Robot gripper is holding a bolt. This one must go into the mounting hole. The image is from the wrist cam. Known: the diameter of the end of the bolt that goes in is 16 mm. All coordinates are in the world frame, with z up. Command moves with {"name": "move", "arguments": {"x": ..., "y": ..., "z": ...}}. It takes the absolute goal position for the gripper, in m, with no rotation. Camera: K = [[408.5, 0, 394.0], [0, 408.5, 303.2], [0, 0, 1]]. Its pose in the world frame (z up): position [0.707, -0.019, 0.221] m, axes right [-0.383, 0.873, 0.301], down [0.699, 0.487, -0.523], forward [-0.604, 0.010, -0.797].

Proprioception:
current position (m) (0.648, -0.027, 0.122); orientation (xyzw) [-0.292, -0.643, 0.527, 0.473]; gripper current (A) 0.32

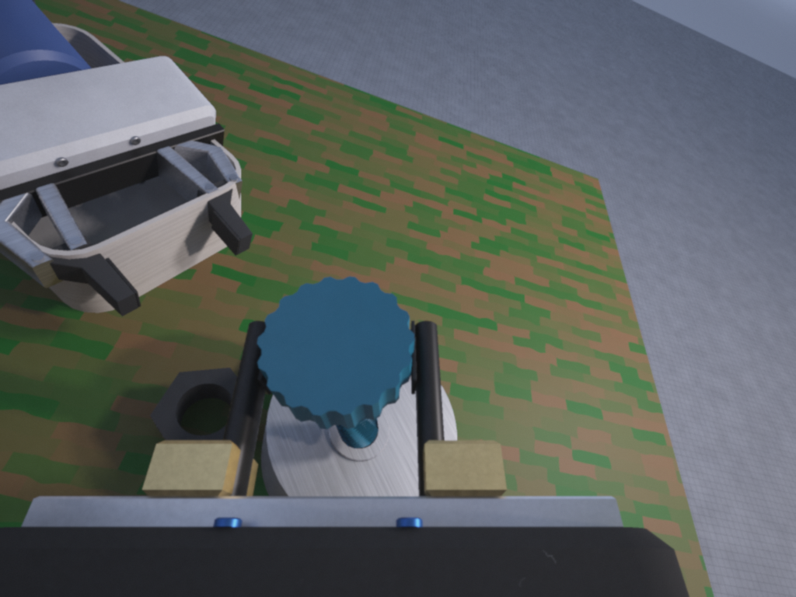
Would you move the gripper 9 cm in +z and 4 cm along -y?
{"name": "move", "arguments": {"x": 0.648, "y": -0.067, "z": 0.212}}
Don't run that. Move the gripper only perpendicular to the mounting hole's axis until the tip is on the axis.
{"name": "move", "arguments": {"x": 0.645, "y": -0.026, "z": 0.122}}
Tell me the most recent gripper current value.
0.32 A
